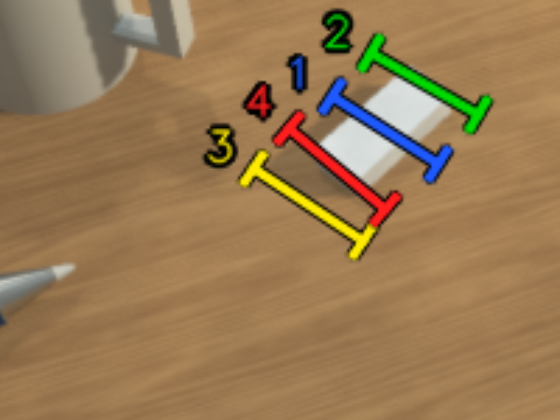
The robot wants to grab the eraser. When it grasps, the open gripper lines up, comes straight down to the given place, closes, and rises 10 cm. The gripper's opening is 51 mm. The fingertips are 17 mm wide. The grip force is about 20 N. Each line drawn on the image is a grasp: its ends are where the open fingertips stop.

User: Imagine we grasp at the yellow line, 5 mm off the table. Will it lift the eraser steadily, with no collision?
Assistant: No.
